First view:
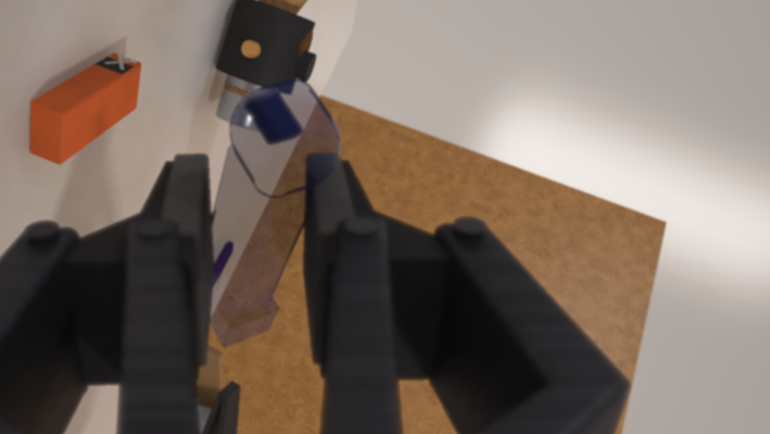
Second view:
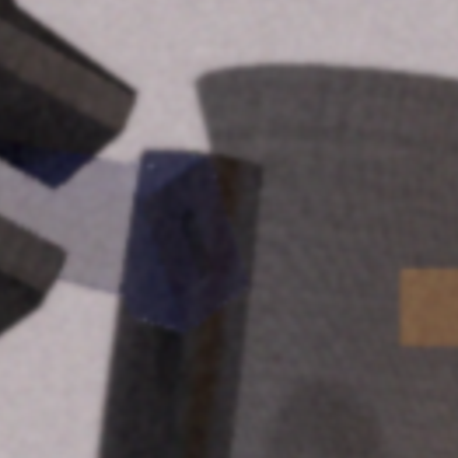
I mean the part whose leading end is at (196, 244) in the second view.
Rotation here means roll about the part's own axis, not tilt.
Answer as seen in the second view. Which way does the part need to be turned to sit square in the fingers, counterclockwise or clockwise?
counterclockwise
